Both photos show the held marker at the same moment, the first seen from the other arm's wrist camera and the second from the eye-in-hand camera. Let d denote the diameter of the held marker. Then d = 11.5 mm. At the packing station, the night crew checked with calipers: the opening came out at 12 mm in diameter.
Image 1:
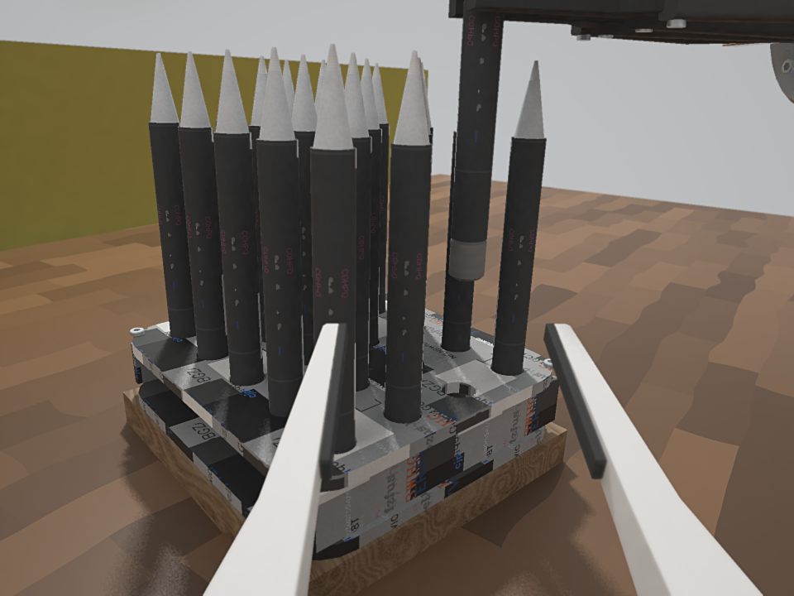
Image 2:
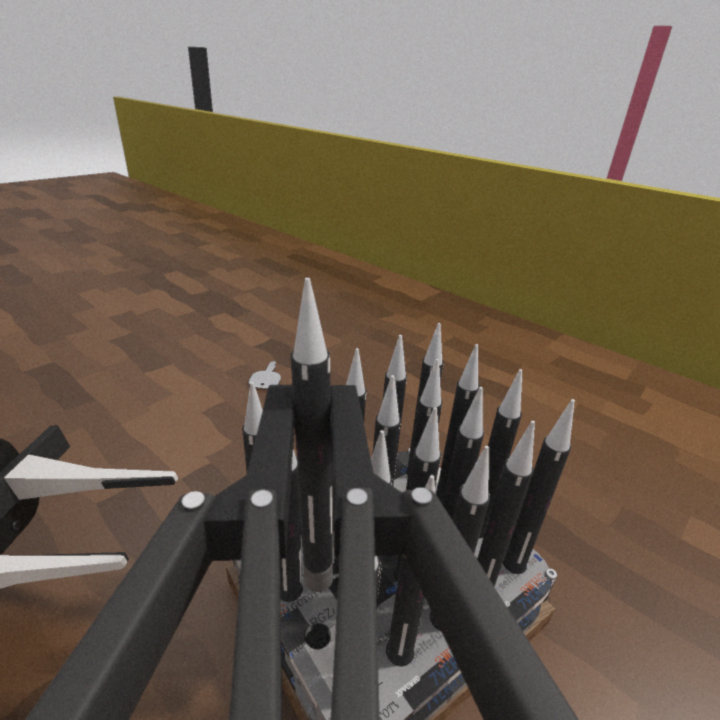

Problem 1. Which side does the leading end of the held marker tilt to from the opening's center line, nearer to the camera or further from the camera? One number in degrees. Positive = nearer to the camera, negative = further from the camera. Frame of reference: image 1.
-2
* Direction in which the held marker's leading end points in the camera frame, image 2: [-0.02, 0.86, 0.52]
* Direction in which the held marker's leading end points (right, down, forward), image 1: [-0.02, 0.93, 0.36]
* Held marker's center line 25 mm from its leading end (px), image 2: (317, 539)
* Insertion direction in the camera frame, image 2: [-0.05, 0.85, 0.52]
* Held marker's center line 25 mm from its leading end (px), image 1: (471, 200)
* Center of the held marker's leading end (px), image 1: (466, 276)
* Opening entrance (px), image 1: (458, 388)
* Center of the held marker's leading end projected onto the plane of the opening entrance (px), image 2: (318, 635)
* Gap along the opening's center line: 40.9 mm
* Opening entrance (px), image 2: (318, 635)
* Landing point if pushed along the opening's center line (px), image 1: (458, 388)
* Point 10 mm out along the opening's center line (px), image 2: (318, 622)
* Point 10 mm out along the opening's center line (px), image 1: (460, 362)
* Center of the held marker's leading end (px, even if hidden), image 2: (318, 580)

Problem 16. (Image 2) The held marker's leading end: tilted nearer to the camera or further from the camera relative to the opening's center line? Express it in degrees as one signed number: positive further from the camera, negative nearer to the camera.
-1

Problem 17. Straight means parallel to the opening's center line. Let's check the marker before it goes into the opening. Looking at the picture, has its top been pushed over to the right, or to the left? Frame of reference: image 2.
Left

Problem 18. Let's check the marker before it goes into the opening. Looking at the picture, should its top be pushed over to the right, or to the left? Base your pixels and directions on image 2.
Right
